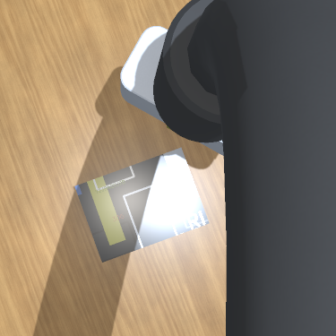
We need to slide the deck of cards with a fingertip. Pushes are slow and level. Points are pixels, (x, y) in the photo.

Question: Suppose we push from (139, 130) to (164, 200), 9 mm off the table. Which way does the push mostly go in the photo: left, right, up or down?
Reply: down

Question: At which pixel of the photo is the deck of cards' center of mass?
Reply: (141, 204)

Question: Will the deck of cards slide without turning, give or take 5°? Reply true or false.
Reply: false
